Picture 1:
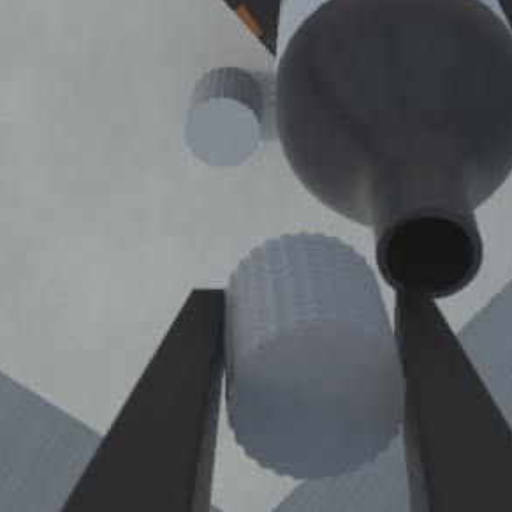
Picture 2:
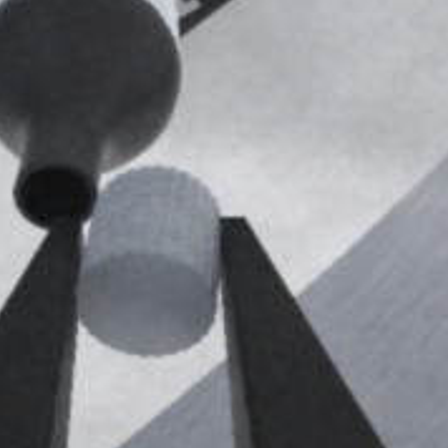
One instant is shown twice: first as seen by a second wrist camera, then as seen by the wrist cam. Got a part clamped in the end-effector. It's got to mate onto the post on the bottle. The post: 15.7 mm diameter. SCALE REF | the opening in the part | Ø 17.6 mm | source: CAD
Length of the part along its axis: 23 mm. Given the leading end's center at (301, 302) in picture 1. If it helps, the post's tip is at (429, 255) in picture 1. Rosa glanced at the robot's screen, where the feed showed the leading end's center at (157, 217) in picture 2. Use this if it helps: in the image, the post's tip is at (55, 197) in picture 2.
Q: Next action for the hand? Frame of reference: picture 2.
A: Tilt the part's rear end 5 deg right and 4 deg towards the camera, pivoting on its leading end. Move the part 18.3 mm left and 3.5 mm away from the camera. Then slide it straight on.
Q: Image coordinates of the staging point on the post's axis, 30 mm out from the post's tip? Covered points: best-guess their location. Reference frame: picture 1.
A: (454, 388)
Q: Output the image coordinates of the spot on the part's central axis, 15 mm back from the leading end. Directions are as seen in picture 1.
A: (311, 365)
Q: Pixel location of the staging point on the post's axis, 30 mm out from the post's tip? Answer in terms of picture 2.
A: (38, 299)
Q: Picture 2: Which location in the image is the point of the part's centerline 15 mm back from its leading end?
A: (149, 273)
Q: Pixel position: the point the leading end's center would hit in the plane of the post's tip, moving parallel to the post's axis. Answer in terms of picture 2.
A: (157, 189)
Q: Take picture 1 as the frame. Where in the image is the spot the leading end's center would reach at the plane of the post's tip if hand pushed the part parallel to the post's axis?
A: (302, 266)
